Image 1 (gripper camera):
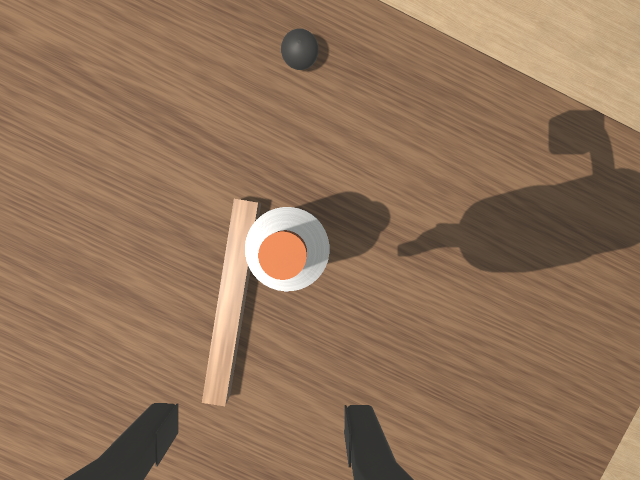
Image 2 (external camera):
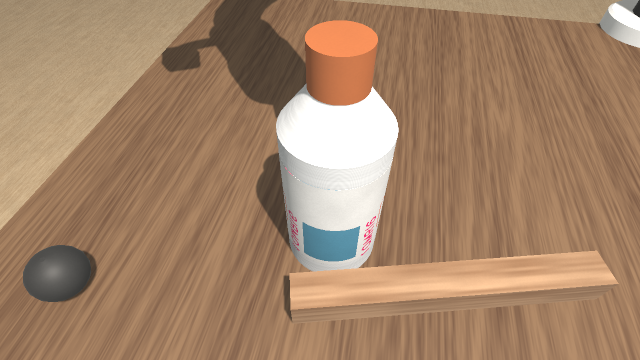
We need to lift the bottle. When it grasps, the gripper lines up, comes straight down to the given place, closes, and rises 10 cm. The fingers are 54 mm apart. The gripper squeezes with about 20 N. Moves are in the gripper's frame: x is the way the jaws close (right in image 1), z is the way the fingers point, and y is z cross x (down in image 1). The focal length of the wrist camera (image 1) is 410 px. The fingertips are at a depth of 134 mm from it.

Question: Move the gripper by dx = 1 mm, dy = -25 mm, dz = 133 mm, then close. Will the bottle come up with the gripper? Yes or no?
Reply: No
